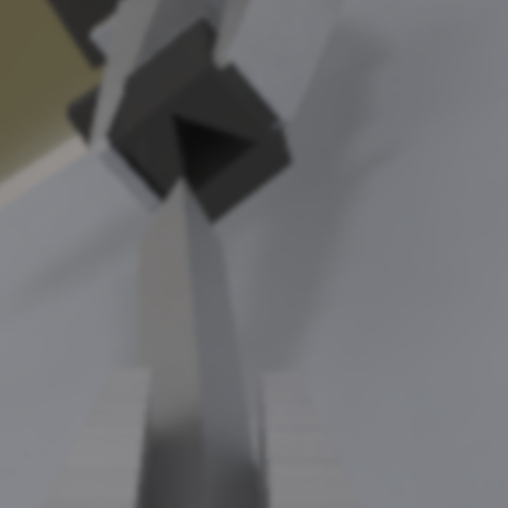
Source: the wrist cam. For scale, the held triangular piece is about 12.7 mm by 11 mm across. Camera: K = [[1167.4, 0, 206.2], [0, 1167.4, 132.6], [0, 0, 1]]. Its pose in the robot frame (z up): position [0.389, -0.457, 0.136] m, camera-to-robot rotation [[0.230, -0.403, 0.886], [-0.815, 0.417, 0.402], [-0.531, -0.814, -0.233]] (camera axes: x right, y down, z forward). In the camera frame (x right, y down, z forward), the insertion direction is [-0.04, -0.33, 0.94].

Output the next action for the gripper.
Twist the held triangular piece 41 degrees anticlockwise, as seen from its tail end. Move the held triangular piece 4.7 mm to the right and 2.0 mm nearer to the camera. Then guide it straight in.

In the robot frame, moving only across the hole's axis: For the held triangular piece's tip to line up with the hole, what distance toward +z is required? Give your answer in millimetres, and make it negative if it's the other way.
-0.5

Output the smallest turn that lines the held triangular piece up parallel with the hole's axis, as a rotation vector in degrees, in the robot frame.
[0, 2, 0]

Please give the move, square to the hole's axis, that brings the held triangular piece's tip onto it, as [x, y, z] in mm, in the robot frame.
[1.4, -4.9, -0.5]

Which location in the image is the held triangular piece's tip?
[180, 222]

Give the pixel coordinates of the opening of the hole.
[206, 151]

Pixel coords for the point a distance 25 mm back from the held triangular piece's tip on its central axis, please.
[187, 305]

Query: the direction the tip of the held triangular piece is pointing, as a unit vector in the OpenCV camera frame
[-0.05, -0.35, 0.93]

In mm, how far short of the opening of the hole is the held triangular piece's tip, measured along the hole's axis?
23.8 mm

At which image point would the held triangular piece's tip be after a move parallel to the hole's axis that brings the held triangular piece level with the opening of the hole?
[178, 164]
